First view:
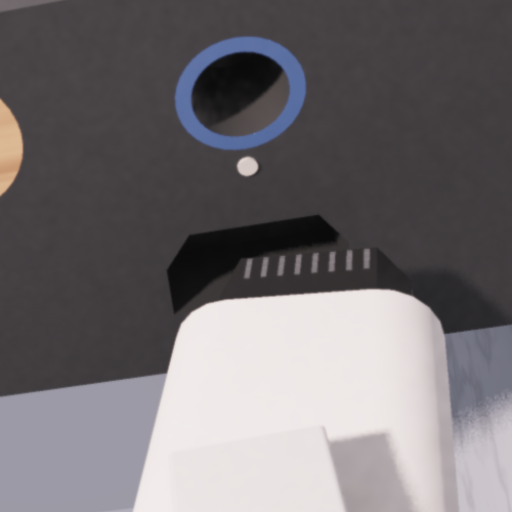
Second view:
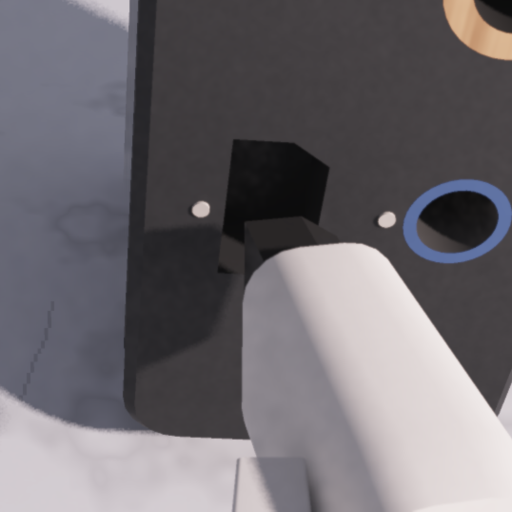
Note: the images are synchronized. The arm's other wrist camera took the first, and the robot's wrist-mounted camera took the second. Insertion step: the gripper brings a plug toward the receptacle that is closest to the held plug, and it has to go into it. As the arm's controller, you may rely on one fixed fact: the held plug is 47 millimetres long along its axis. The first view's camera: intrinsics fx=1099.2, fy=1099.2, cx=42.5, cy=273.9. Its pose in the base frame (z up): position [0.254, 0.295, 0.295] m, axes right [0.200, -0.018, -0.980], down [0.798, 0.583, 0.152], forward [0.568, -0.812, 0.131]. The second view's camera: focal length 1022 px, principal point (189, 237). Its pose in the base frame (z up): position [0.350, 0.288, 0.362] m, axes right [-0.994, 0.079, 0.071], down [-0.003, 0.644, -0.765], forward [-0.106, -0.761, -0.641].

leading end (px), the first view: (314, 295)
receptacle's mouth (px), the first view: (257, 264)
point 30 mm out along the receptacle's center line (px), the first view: (306, 477)
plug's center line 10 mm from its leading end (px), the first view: (309, 353)
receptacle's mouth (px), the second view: (272, 212)
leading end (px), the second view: (288, 291)
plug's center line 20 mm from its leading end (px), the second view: (339, 395)
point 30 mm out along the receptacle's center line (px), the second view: (292, 408)
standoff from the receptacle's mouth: 8.4 mm
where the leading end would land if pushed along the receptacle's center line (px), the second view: (283, 244)
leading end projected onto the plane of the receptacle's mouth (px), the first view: (300, 244)
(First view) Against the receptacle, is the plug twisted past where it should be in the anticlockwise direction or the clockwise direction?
anticlockwise
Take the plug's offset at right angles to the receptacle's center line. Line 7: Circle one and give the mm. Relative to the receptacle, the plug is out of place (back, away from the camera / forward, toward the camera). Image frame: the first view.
Forward, toward the camera, 1.3 mm
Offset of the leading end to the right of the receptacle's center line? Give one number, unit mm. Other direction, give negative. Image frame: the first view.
5.0
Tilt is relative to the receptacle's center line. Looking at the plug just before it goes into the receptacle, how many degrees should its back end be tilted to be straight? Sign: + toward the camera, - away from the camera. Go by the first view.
-10°
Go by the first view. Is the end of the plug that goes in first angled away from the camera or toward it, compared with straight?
away
